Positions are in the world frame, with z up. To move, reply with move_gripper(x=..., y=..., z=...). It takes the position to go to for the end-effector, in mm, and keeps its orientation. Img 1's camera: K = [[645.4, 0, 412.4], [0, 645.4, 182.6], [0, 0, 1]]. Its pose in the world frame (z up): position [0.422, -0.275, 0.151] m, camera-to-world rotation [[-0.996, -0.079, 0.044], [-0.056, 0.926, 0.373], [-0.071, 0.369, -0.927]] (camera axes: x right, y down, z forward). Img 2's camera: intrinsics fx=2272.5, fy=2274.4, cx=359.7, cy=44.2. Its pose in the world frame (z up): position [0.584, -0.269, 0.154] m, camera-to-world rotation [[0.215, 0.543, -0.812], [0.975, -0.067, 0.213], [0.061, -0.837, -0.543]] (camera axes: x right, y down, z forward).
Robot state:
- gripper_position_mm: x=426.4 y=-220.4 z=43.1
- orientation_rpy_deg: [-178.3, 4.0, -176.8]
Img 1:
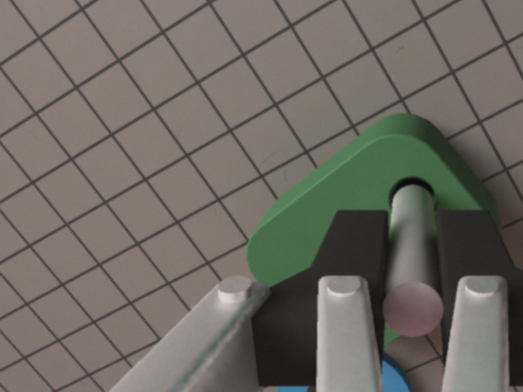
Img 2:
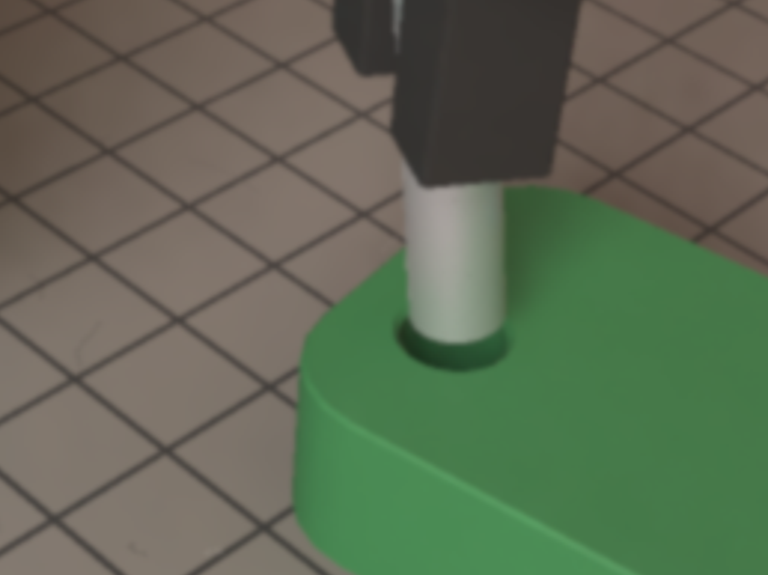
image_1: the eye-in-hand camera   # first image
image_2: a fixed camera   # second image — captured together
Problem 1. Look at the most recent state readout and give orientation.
[-178.3, 4.0, -176.8]
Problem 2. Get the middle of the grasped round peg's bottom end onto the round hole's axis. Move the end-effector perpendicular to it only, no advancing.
move_gripper(x=426.4, y=-220.6, z=43.1)
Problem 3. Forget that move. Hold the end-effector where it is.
move_gripper(x=426.4, y=-220.4, z=43.1)
